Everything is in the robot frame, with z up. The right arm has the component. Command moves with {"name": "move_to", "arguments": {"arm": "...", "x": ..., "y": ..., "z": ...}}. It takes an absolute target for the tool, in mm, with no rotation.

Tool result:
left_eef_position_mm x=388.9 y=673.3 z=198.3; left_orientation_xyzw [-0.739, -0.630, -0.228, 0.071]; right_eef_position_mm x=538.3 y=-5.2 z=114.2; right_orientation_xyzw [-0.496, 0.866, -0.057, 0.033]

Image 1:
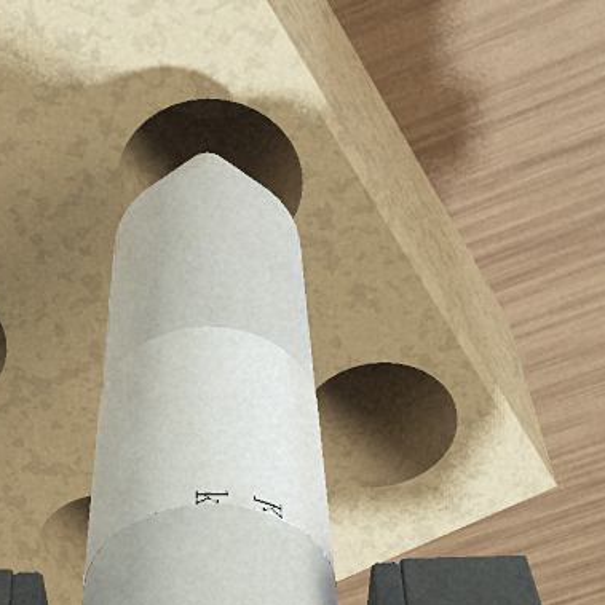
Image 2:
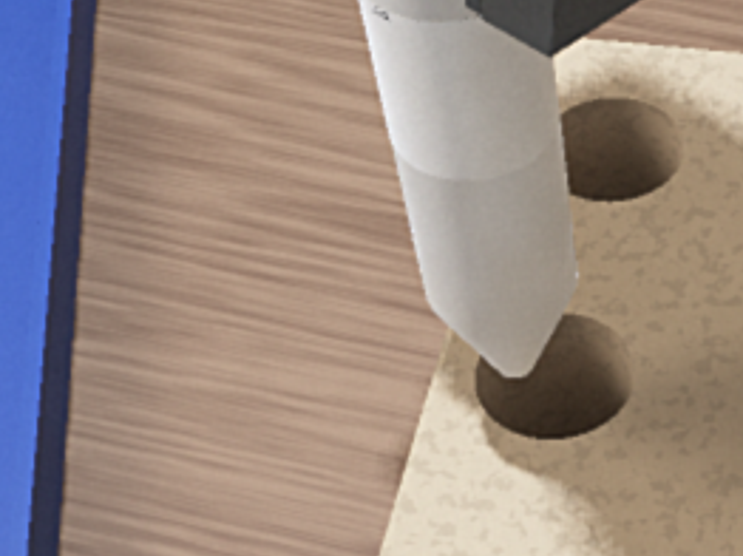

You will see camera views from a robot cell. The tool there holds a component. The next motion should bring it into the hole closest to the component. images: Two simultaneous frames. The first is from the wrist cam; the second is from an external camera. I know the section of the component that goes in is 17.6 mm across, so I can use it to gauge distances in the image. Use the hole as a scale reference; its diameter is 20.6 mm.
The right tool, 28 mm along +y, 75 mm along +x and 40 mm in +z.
{"name": "move_to", "arguments": {"arm": "right", "x": 613.3, "y": 22.8, "z": 154.2}}
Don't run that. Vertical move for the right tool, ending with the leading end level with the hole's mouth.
{"name": "move_to", "arguments": {"arm": "right", "x": 538.3, "y": -5.2, "z": 105.5}}
